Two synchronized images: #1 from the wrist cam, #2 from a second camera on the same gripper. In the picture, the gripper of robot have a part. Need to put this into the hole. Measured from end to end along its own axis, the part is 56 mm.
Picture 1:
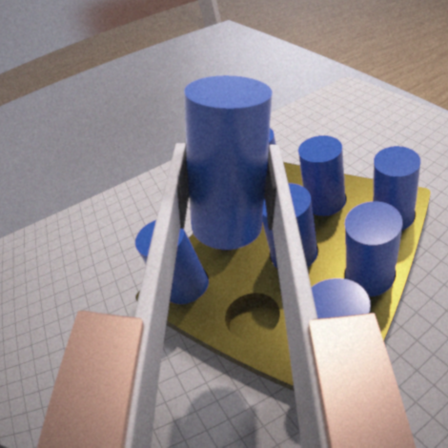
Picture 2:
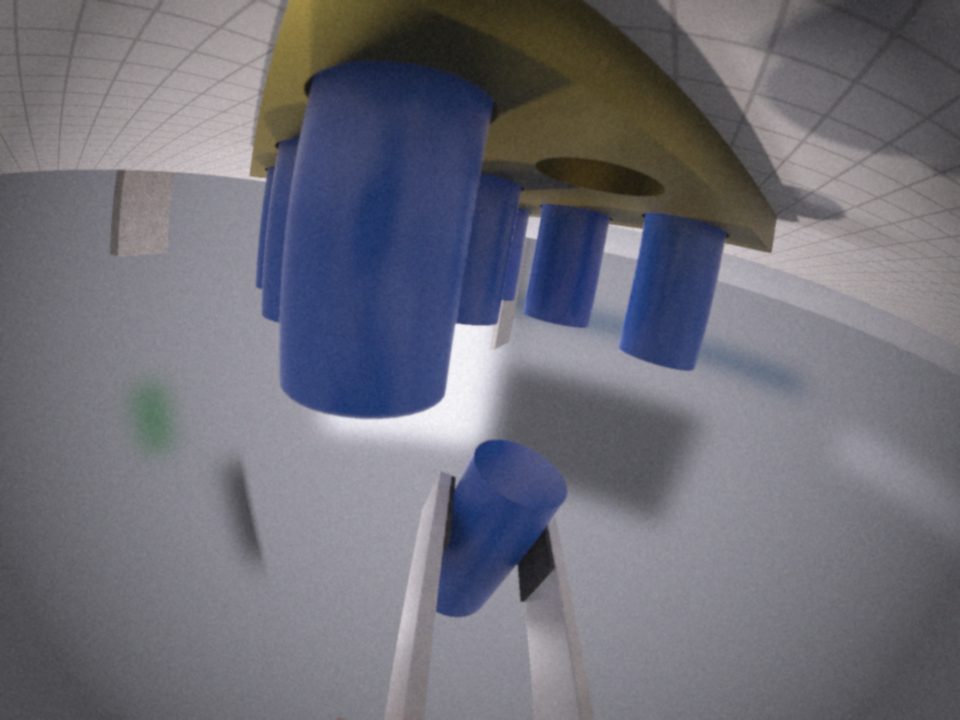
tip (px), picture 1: (226, 223)
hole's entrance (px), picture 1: (252, 315)
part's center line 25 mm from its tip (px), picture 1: (227, 172)
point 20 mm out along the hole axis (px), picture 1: (244, 297)
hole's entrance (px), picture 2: (600, 178)
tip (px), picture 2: (522, 471)
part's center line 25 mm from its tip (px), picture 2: (485, 530)
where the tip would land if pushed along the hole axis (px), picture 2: (583, 174)
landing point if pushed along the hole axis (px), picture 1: (259, 314)

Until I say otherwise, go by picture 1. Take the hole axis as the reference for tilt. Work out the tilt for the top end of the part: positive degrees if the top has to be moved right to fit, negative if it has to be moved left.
-14°

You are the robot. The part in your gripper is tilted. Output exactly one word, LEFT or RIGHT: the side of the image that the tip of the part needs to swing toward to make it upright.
RIGHT

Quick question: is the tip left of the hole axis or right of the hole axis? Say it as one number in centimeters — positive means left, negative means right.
-0.38

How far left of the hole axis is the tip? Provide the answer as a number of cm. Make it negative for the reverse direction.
-0.38
